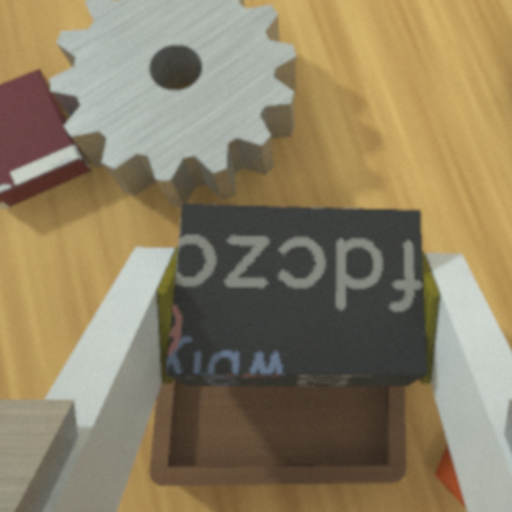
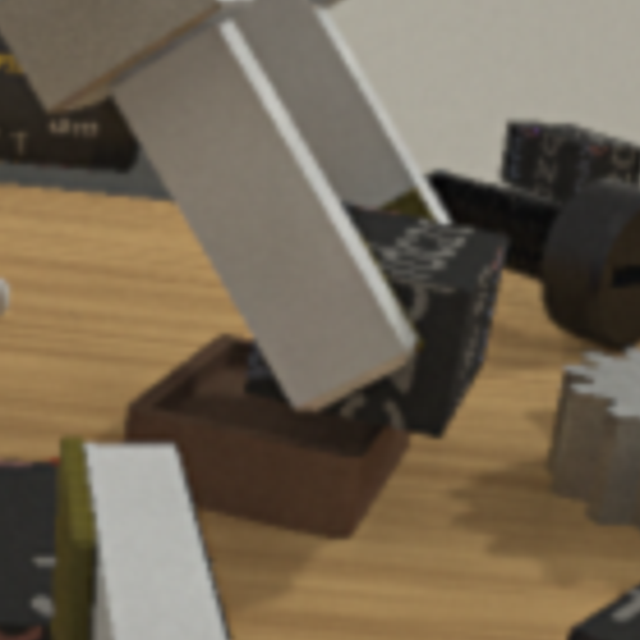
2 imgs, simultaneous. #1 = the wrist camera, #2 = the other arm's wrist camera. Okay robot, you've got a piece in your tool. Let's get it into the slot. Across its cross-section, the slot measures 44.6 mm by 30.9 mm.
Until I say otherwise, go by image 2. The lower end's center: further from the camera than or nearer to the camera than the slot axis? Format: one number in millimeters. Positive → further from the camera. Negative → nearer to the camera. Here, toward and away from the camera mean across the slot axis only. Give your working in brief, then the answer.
Lower end at x=372, y=378, slot at x=283, y=389
Gap along the axis ≈ 6.0 mm
Pushed straight in, it lands at x=366, y=413
Its miss has a component of 11.5 px nearer to the camera
Scale that way ≈ 1.88 px/mm
Offset = 11.5 / 1.88 = 6.1 mm
Answer: -6.1
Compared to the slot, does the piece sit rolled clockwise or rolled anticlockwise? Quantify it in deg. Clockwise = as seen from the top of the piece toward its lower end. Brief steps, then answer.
Across its lower end, its midline runs from x=282, y=357 to x=464, y=399
Matched to the slot, that would run from x=282, y=357 to x=464, y=399
So it's rolled about 0°
Answer: 0°
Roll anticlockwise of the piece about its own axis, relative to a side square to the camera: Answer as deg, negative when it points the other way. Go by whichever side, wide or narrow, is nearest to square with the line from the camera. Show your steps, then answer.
Across its lower end, its midline runs from x=282, y=357 to x=464, y=399
Square to the camera, that would run from x=279, y=360 to x=465, y=395
So it's rolled about 9° clockwise
Answer: -9
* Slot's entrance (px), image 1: x=282, y=386
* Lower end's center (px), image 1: x=300, y=311
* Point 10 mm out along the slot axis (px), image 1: x=281, y=384
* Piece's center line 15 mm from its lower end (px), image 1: x=301, y=296
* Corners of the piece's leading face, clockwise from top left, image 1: x=199, y=239, x=403, y=244, x=407, y=386, x=186, y=386
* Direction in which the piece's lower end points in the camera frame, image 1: [-0.10, 0.34, 0.93]
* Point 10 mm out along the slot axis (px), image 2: x=291, y=331
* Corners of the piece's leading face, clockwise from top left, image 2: x=243, y=393, x=315, y=326, x=483, y=364, x=440, y=440
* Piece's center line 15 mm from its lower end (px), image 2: x=389, y=288
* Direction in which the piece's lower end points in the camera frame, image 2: [-0.13, 0.95, 0.29]
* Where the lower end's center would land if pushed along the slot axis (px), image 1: x=300, y=316
